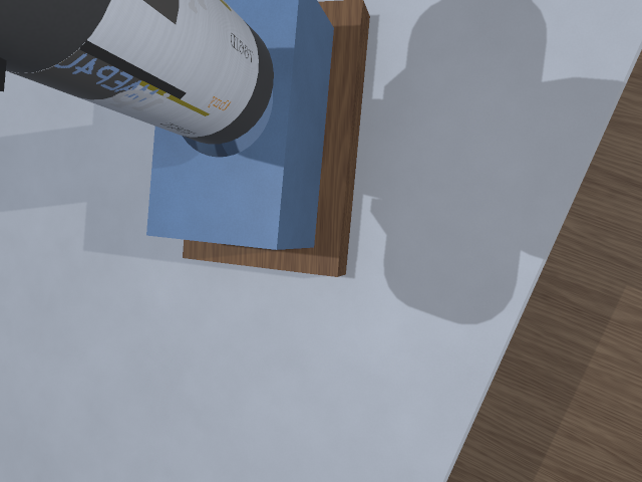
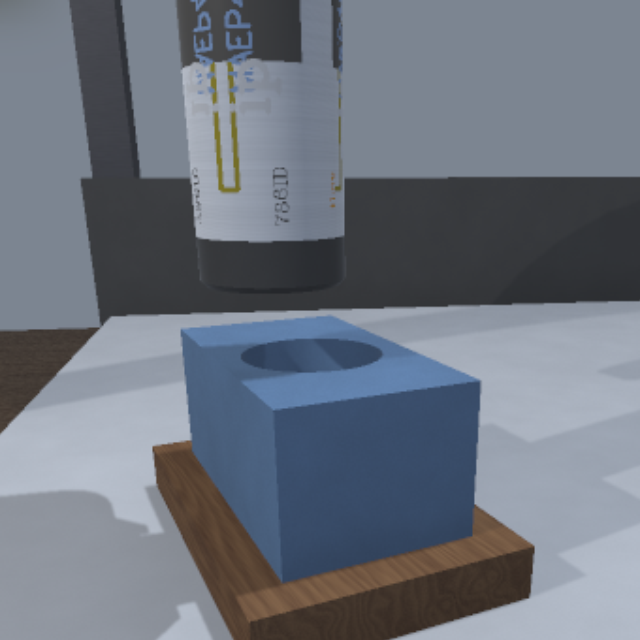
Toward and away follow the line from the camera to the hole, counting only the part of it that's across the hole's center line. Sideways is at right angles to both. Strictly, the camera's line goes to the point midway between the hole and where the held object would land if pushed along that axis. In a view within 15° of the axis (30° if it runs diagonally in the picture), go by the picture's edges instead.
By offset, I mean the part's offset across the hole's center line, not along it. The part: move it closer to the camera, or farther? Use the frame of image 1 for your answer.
Farther

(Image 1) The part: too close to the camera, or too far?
Too close
